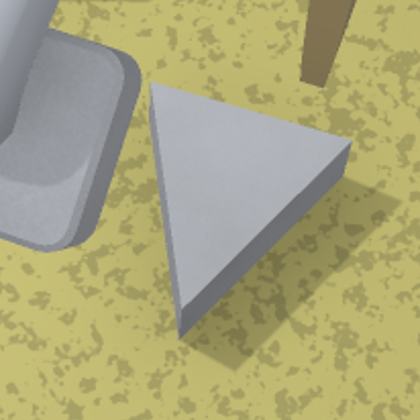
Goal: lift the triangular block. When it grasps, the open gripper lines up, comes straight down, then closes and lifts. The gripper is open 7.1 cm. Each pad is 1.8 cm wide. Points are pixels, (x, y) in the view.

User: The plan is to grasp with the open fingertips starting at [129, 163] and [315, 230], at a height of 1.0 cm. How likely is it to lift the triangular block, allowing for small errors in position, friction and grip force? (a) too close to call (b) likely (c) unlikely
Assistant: b
